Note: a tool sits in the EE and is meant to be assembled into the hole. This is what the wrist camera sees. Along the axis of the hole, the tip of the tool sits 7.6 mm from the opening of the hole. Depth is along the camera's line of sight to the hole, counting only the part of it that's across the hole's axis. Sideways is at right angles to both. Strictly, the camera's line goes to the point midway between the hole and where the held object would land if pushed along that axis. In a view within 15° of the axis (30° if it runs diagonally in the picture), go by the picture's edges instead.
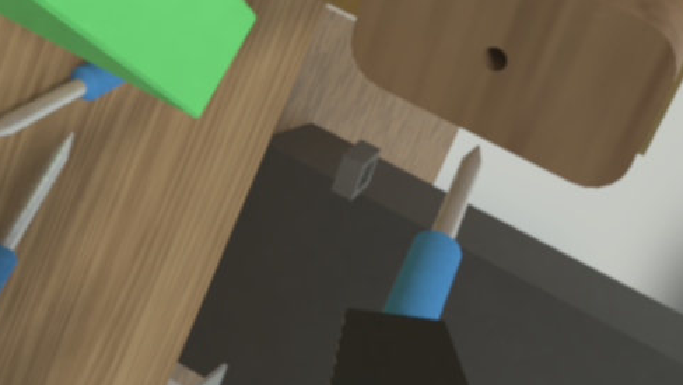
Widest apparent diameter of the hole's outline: 27 px
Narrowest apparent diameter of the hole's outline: 23 px
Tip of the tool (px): [478, 146]
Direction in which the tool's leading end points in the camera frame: [0.29, -0.50, 0.82]
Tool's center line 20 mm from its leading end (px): [453, 208]
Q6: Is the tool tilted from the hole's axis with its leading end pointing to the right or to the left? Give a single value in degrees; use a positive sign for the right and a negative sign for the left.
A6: -9
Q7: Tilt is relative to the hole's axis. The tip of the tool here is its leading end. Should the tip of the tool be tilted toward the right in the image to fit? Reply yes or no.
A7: yes
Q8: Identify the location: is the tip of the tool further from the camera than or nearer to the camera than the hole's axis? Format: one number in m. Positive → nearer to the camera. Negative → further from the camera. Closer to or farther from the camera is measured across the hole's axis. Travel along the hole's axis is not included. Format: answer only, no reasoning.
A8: -0.0124
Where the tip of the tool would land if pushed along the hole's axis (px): [491, 129]
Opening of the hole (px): [494, 59]
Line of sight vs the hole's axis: 29°
